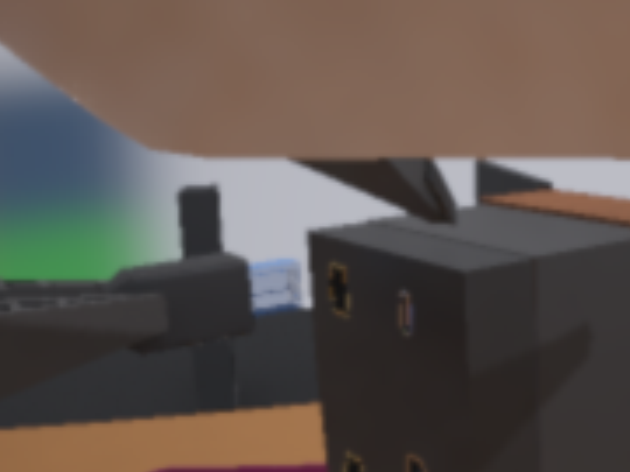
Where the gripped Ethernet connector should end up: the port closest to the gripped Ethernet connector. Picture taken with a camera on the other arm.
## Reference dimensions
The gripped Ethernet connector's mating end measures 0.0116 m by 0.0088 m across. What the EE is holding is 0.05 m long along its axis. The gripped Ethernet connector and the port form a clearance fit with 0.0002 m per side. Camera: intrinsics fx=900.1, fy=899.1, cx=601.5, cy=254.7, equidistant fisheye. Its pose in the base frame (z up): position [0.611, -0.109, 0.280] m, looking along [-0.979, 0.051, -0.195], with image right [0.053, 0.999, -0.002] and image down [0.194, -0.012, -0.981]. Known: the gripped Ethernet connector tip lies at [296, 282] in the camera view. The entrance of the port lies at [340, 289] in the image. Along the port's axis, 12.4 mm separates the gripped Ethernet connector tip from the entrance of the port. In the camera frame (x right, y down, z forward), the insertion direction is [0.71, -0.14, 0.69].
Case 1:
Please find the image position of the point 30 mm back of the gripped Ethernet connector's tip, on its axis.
[185, 301]
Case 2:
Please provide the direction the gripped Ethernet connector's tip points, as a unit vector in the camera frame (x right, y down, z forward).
[0.71, -0.14, 0.69]
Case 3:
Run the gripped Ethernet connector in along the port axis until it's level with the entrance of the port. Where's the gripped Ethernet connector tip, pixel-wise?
[339, 274]
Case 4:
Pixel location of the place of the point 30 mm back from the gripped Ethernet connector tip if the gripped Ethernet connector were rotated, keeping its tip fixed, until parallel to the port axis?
[185, 301]
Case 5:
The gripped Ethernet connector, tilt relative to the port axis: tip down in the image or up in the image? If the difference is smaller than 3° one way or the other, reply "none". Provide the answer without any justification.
none
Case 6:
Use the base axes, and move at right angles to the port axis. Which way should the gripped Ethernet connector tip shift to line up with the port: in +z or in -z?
-z
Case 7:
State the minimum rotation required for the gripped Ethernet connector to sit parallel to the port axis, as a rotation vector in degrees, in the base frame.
[0, 0, 0]
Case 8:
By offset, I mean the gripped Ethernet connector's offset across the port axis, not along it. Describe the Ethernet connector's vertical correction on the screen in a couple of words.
Move it down
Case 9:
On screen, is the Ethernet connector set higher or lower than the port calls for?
higher
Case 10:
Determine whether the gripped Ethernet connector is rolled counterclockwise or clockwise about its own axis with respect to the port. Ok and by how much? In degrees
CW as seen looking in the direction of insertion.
Hard to tell from this view: somewhere between 17° clockwise and 19° counterclockwise. I'd look again from closer, or from another side.
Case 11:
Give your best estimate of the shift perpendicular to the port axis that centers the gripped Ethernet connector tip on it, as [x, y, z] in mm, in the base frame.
[0.0, 0.0, -4.0]
